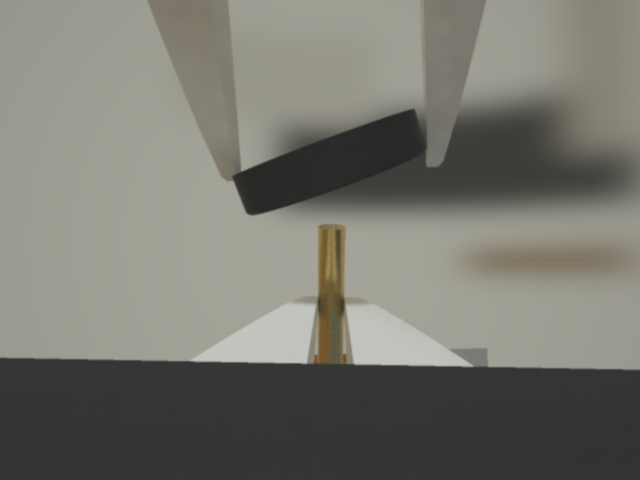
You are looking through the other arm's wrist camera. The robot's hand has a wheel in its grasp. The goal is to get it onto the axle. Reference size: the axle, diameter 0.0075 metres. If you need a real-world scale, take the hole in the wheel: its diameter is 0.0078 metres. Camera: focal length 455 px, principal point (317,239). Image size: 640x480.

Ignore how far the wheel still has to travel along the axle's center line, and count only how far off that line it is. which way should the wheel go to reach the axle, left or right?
left
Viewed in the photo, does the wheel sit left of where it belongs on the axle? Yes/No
No
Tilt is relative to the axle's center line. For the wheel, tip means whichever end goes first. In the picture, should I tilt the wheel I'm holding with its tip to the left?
Yes
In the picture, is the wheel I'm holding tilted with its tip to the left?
No
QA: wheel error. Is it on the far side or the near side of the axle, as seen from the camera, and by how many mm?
Far side, 5.4 mm
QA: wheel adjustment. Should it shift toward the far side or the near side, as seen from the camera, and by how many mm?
Near side, 5.4 mm
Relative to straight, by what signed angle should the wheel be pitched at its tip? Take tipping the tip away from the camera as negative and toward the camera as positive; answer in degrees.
-4°
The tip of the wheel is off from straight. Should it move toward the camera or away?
away
